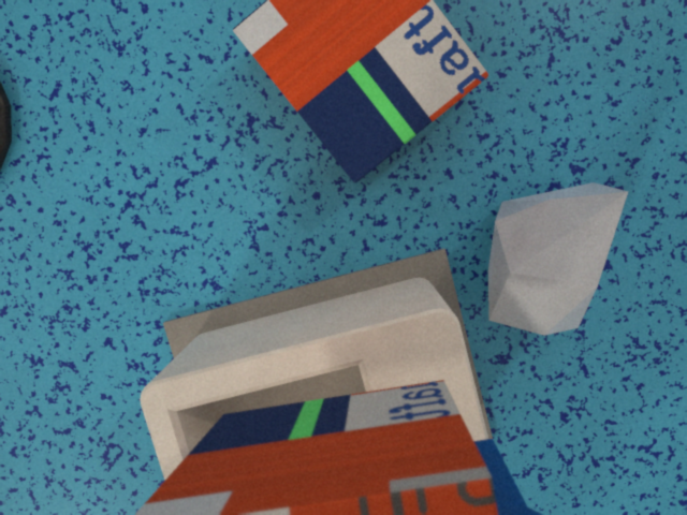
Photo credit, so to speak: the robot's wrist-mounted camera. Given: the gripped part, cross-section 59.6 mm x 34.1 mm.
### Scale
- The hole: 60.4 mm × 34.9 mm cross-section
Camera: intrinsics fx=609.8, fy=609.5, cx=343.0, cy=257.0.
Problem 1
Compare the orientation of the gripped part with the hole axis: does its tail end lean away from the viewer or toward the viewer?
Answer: Toward
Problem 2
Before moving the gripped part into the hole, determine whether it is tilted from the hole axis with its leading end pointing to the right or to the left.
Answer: Right
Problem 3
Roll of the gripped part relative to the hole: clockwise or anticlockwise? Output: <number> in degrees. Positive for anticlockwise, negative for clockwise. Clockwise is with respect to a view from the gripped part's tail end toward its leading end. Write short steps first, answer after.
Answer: Across its leading end, its midline runs from (237, 474) to (451, 442)
Matched to the hole, that would run from (239, 484) to (449, 433)
So it's rolled about 5° clockwise
So: -5
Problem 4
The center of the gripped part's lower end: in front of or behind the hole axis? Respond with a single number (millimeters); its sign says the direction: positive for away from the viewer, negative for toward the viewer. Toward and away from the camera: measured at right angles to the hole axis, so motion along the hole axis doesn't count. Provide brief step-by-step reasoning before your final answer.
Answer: Leading end at (343, 459), hole at (280, 441)
Gap along the axis ≈ 29.6 mm
Pushed straight in, it lands at (345, 416)
Its miss has a component of 34.9 px toward the viewer
Scale that way ≈ 3.01 px/mm
Offset = 34.9 / 3.01 = 11.6 mm
So: -11.6
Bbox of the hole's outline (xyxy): [174, 366, 386, 513]
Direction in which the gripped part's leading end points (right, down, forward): [0.05, -0.03, 1.00]
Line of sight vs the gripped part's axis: 20 degrees
